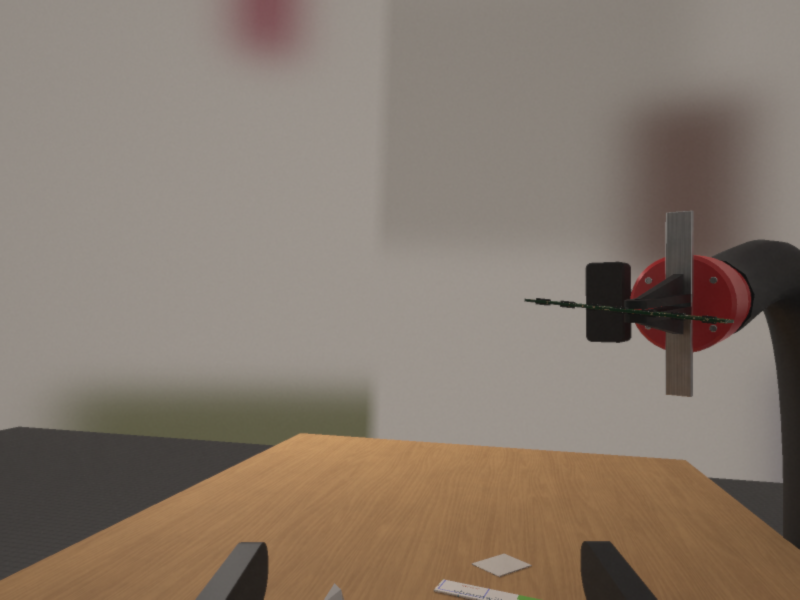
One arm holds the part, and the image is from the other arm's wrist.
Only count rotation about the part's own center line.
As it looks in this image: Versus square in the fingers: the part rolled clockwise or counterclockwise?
Clockwise
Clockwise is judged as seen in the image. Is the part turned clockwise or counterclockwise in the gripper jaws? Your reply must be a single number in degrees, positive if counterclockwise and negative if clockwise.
-5
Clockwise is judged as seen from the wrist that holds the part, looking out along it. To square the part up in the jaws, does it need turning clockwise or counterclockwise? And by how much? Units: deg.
Clockwise, 5°
